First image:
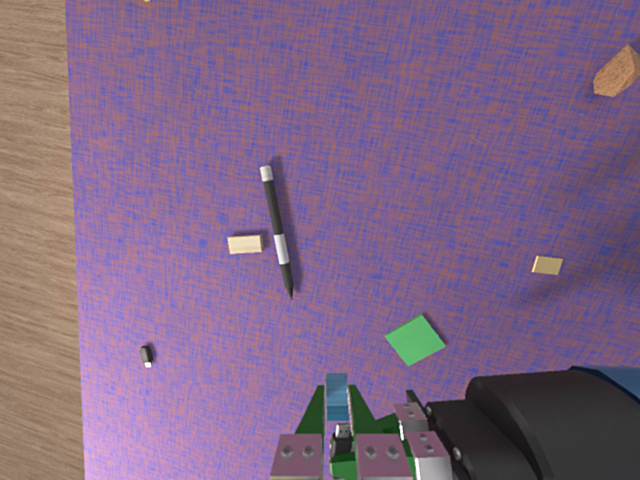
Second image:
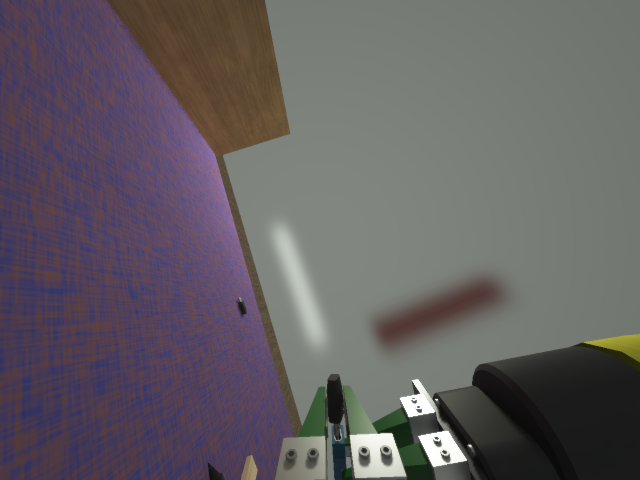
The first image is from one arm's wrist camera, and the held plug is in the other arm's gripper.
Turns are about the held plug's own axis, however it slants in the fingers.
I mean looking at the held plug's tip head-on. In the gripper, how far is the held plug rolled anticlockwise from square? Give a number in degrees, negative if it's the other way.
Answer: 15.4

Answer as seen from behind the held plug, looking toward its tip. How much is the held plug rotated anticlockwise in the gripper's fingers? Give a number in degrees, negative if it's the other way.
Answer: -15.4

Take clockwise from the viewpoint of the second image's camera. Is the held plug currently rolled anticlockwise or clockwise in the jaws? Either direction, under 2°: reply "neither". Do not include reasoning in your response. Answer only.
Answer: Clockwise

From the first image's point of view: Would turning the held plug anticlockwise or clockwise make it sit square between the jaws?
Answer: Clockwise
